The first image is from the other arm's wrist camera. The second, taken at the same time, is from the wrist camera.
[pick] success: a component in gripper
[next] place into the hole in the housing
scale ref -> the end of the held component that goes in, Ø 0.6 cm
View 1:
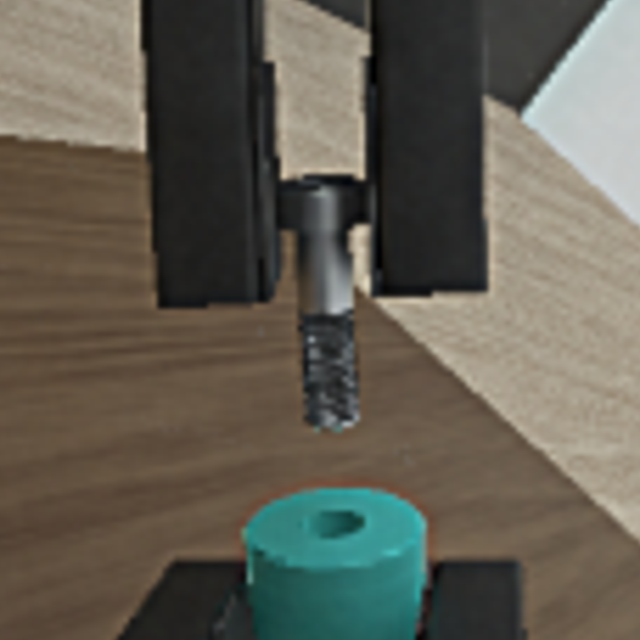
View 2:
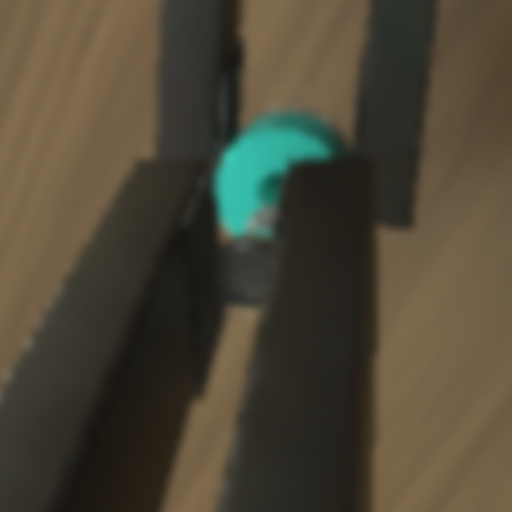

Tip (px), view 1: (331, 419)
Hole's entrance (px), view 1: (333, 523)
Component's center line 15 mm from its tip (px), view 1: (324, 282)
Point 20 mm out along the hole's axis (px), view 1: (323, 347)
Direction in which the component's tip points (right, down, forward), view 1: [0.00, 0.88, 0.48]
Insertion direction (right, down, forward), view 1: [0.00, 0.88, 0.48]
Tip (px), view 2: (269, 224)
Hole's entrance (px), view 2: (279, 193)
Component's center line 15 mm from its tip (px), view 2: (257, 254)
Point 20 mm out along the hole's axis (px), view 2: (265, 229)
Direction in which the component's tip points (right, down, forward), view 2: [-0.03, -0.23, 0.97]
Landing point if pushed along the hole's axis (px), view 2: (277, 204)
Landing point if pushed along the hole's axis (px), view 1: (337, 516)

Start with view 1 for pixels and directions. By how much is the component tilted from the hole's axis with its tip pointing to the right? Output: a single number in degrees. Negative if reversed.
0.0

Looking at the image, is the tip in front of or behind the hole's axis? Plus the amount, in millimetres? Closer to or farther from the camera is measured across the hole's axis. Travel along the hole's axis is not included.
2 mm behind
